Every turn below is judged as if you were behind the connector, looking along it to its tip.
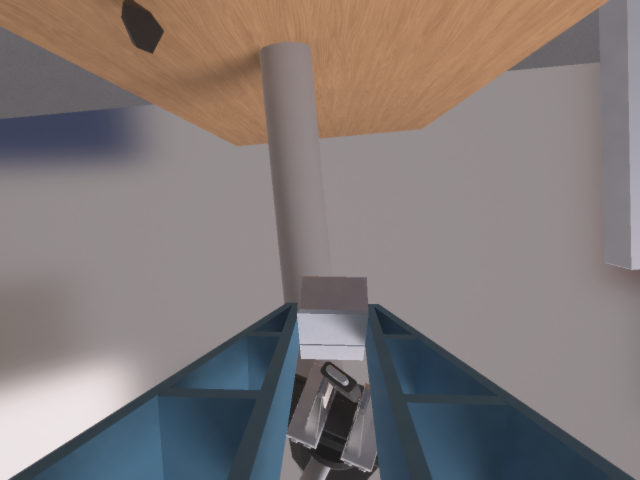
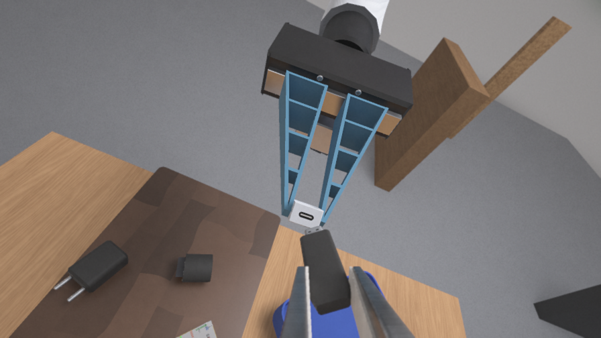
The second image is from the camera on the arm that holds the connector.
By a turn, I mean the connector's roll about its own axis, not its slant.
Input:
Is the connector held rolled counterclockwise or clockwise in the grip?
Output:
Counterclockwise
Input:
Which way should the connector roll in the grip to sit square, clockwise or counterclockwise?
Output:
Clockwise
